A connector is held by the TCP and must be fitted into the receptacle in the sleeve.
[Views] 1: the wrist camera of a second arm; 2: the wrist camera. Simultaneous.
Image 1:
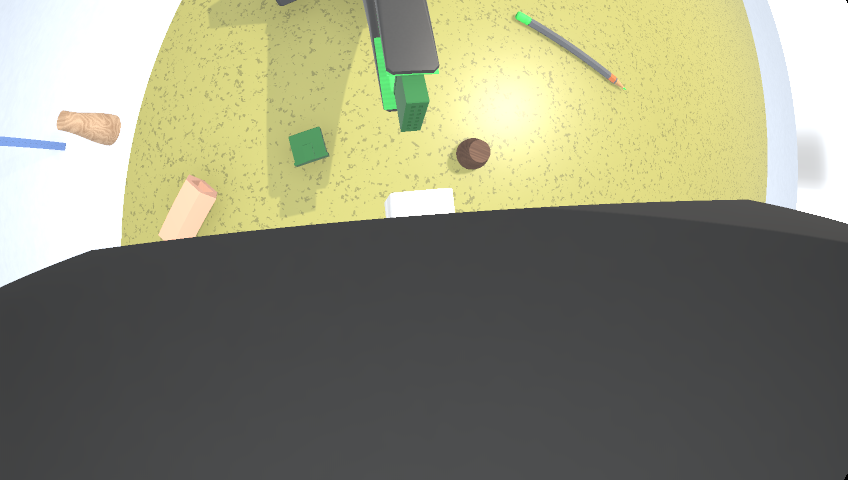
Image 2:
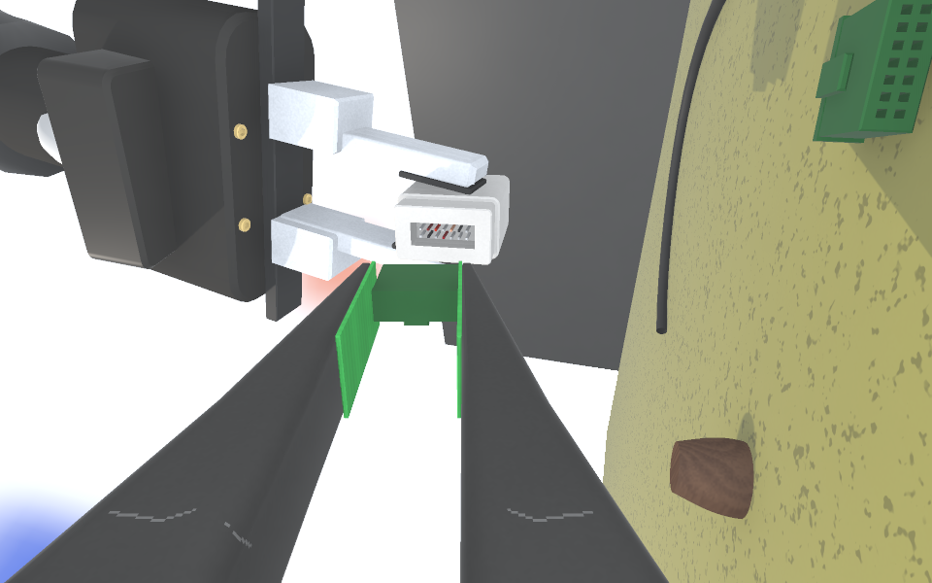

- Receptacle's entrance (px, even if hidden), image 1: [413, 195]
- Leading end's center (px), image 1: [414, 118]
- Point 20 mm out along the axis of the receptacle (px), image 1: [407, 137]
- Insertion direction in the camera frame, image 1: [0.10, 0.99, 0.06]
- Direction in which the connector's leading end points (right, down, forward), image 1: [0.16, 0.98, -0.11]
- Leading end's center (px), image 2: [421, 276]
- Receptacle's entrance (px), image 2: [442, 235]
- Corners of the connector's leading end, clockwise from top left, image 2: [383, 264], [459, 264], [459, 289], [384, 289]
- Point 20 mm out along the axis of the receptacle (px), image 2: [427, 258]
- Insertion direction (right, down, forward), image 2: [0.17, -0.41, 0.90]
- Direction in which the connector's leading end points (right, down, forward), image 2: [0.00, -0.39, 0.92]
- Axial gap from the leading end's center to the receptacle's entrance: 26.8 mm
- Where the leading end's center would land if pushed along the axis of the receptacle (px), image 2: [442, 244]
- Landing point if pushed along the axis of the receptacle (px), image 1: [422, 194]
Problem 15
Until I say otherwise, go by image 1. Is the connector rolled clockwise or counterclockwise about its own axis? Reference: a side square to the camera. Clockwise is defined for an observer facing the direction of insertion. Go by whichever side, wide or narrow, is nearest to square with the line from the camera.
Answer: Counterclockwise
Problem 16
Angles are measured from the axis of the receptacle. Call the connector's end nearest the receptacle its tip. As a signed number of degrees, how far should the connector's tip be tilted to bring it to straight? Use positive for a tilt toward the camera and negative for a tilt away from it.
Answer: -10°
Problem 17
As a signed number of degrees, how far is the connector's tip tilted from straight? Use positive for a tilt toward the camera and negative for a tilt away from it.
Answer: +10°
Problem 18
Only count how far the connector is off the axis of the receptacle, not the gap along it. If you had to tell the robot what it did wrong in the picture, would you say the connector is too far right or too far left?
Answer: I'd say it's too far right.
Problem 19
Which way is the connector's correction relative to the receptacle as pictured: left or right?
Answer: Left
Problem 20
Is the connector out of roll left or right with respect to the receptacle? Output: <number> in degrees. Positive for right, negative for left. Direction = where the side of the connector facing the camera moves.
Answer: 0
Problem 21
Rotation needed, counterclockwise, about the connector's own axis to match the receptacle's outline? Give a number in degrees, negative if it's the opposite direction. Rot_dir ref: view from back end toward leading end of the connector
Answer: 0
